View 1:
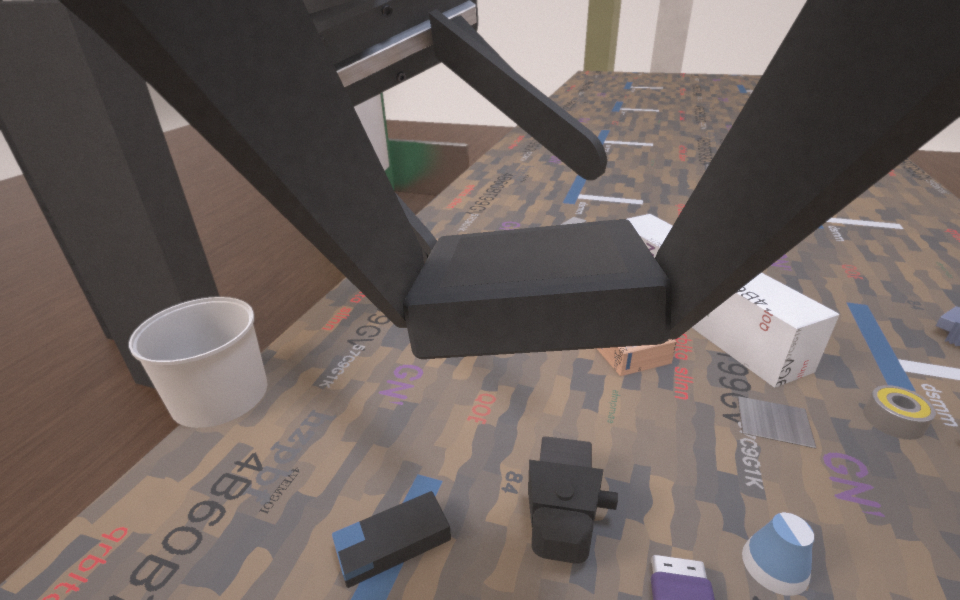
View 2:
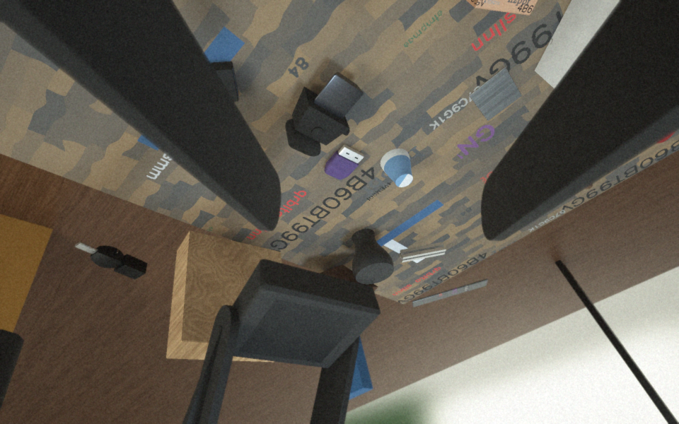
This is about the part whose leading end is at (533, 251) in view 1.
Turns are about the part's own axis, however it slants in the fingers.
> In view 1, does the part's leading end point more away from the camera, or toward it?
away
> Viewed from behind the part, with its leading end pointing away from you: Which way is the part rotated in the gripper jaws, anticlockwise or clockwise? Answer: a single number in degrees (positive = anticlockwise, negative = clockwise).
7
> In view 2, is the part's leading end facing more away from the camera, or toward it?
toward
